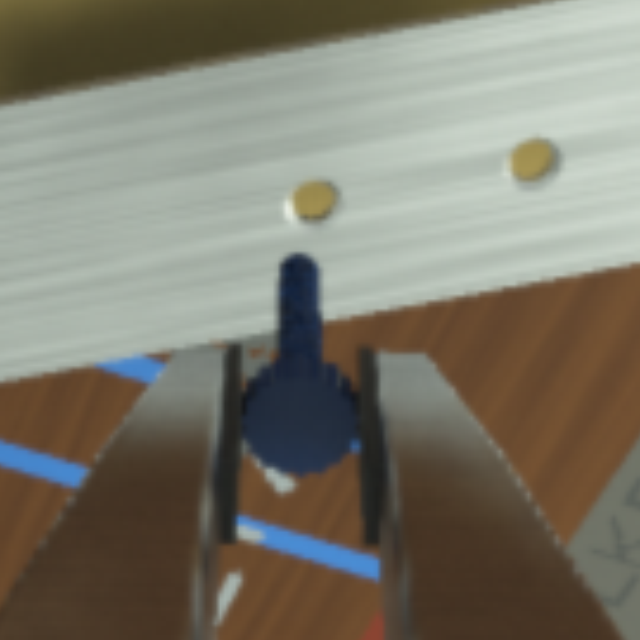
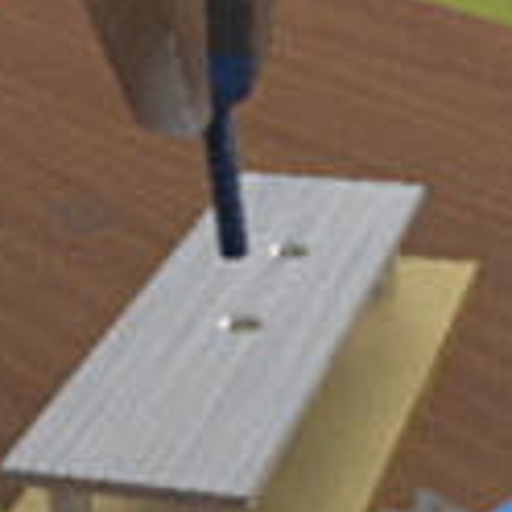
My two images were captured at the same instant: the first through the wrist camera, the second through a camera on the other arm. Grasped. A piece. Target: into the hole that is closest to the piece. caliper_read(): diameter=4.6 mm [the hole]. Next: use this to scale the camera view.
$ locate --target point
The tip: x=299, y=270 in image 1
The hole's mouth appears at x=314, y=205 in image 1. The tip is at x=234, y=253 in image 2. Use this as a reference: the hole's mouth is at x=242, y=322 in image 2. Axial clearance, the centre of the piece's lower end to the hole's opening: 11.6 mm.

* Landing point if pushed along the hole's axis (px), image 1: x=287, y=216
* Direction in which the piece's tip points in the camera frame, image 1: [0.03, -0.51, 0.86]
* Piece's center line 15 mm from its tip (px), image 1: x=299, y=353
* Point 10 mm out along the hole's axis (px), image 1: x=326, y=251
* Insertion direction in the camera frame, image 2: [0.03, 0.91, 0.42]
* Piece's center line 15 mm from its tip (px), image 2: x=220, y=151

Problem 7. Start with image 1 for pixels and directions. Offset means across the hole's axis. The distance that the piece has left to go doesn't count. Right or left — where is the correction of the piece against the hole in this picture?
Right

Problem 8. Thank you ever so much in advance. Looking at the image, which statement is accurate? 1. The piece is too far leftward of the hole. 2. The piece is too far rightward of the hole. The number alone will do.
1
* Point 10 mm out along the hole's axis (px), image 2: x=237, y=254
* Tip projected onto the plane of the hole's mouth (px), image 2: x=240, y=333

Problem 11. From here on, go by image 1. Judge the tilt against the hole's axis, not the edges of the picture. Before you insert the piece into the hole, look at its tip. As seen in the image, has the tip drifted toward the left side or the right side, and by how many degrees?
The right side, 5.8 degrees

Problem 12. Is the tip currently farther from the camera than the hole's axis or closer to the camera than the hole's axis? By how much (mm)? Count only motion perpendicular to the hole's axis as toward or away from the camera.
0 mm

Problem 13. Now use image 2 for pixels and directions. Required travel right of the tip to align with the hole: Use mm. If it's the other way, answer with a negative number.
0
